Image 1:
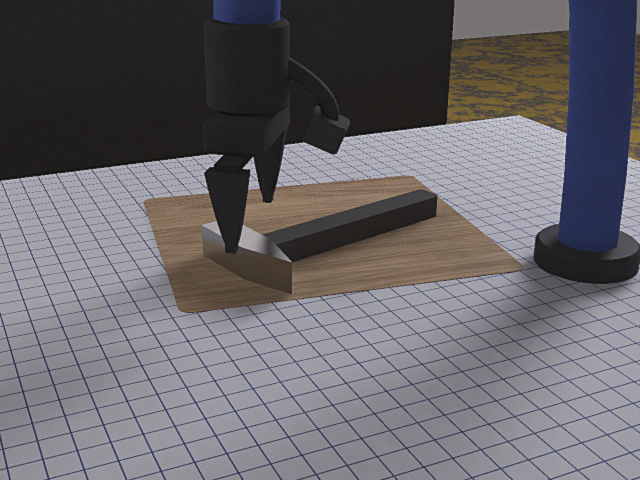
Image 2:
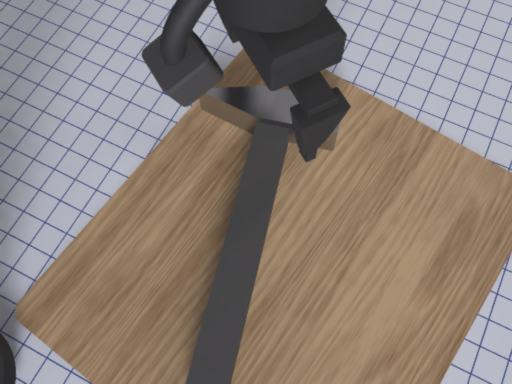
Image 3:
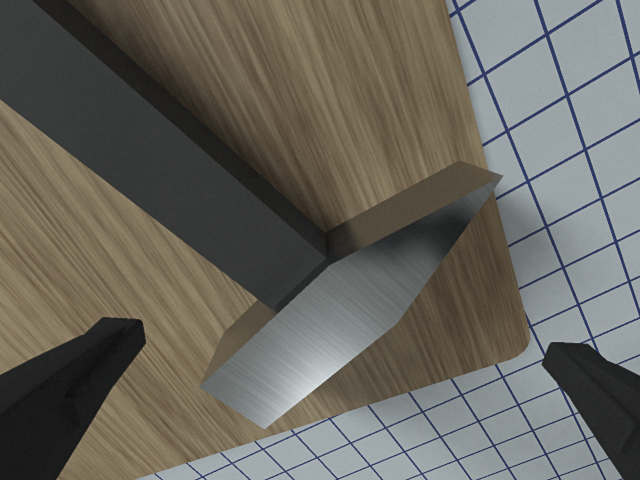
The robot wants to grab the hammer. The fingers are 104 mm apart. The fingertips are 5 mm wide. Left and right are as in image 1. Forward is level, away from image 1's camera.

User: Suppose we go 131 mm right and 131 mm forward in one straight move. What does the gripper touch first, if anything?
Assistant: Nothing
